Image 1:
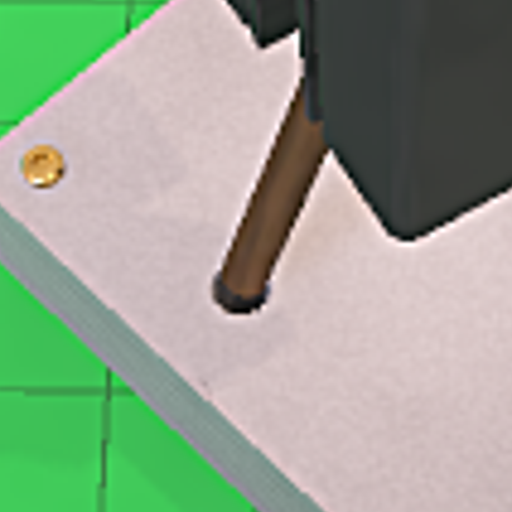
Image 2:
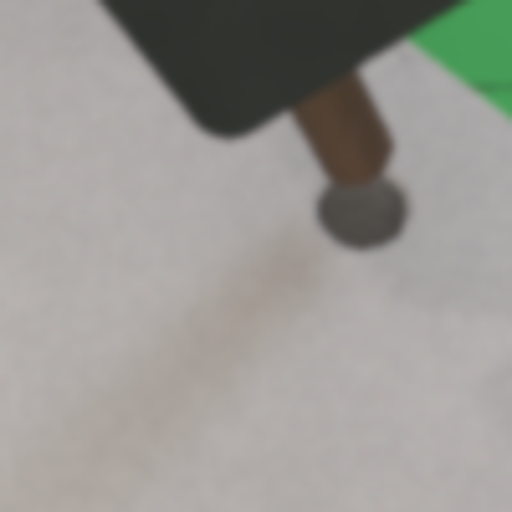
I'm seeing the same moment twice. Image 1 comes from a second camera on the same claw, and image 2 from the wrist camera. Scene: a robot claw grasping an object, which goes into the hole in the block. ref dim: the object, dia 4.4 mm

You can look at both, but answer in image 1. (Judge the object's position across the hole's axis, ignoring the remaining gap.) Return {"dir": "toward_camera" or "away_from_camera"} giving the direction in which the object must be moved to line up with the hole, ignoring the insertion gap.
{"dir": "away_from_camera"}

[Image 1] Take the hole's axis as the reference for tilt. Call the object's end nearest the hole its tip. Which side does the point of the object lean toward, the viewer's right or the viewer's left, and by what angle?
The viewer's left, 18.0°

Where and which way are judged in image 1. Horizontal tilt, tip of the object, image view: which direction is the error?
Left

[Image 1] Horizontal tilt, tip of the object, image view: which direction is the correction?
Right

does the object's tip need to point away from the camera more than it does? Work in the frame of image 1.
yes

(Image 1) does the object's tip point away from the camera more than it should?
no
